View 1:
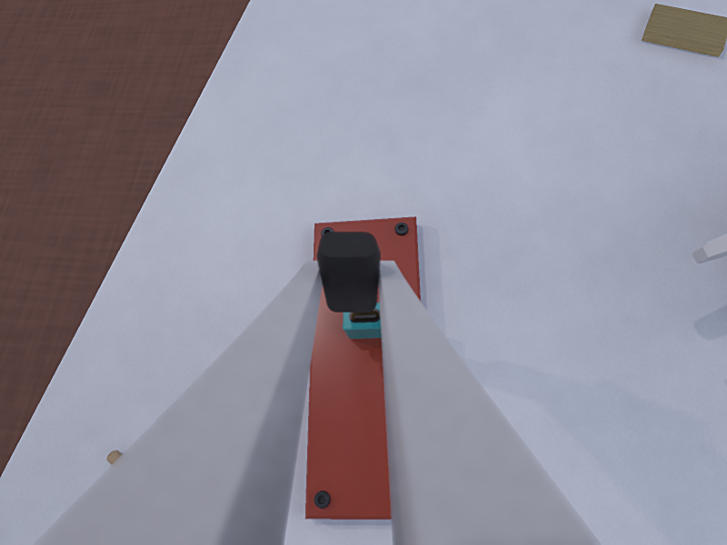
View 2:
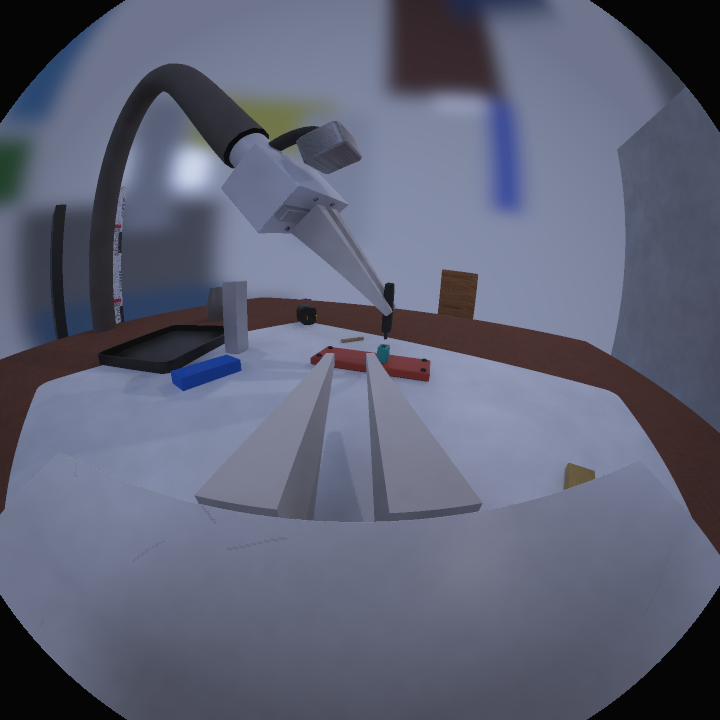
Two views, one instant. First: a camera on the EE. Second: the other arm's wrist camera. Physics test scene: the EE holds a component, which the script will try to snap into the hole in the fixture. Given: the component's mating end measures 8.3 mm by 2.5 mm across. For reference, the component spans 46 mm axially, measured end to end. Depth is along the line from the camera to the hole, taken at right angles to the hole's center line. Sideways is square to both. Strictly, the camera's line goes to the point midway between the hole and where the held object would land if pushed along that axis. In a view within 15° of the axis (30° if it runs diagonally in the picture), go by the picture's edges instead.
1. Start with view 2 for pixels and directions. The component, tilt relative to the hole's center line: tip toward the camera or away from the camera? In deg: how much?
away, 7 degrees
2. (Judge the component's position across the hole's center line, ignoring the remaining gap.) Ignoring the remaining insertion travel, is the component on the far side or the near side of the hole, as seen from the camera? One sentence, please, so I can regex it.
It is on the far side.
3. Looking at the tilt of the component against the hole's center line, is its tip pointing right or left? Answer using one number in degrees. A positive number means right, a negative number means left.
0
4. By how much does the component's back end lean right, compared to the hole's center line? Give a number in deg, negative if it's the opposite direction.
0
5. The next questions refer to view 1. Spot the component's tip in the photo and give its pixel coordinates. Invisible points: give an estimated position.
(352, 308)
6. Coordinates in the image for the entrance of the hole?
(365, 315)
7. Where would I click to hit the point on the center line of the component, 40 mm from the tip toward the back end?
(348, 255)
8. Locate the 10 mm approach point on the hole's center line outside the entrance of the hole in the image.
(360, 306)
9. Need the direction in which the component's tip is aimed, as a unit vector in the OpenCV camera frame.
[0.00, 0.37, 0.93]
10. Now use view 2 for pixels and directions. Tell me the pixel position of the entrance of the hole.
(384, 346)
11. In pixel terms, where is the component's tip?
(385, 338)
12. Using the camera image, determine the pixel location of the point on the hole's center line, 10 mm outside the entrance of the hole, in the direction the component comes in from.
(385, 334)
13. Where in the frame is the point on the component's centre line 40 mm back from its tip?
(389, 291)
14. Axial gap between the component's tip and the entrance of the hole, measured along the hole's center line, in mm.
6.4 mm
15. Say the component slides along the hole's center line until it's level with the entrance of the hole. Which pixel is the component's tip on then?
(385, 345)
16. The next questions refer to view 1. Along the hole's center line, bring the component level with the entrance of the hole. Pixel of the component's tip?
(355, 314)
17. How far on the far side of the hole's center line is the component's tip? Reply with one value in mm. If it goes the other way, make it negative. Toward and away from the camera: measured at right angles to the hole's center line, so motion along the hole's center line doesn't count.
1.7
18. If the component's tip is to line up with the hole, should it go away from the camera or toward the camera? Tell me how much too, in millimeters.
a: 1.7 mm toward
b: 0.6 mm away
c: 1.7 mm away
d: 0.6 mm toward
a
